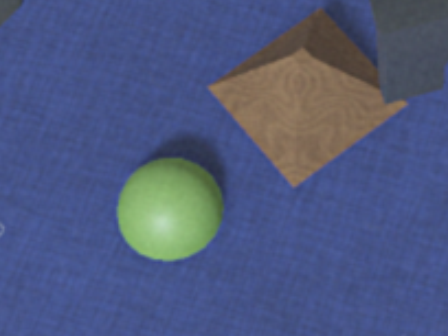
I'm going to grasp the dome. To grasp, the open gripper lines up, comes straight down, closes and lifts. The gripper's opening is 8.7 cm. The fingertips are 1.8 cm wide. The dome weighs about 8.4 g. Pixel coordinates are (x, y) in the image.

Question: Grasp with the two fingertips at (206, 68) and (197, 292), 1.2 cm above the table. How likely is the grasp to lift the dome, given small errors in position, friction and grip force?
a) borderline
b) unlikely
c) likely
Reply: a
